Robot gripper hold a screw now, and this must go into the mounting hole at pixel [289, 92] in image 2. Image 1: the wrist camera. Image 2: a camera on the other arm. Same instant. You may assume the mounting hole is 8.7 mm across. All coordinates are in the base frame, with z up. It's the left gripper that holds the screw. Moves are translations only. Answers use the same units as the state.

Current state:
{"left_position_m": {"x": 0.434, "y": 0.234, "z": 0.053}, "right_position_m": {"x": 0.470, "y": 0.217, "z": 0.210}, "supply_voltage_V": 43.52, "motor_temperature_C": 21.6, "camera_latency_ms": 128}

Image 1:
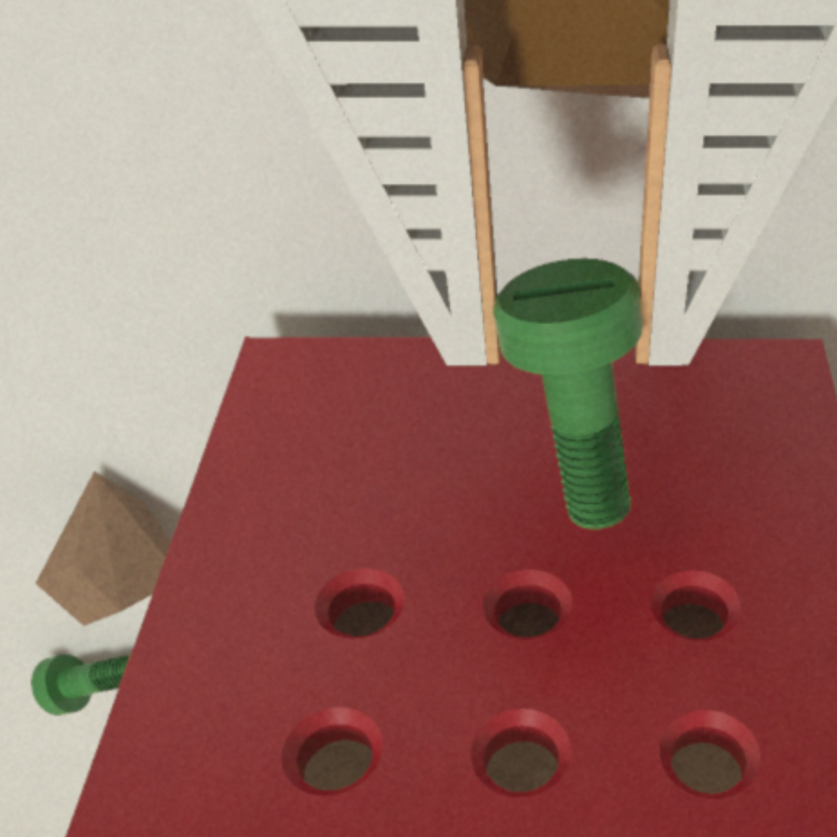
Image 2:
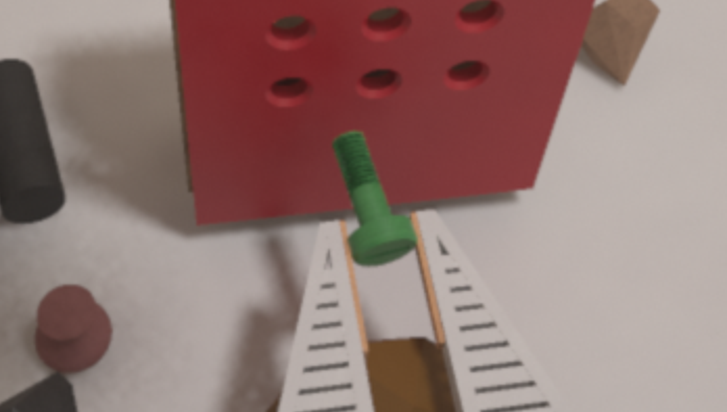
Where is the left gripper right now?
{"x": 0.434, "y": 0.234, "z": 0.053}
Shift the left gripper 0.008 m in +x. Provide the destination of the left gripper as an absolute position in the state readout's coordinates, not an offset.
{"x": 0.442, "y": 0.234, "z": 0.053}
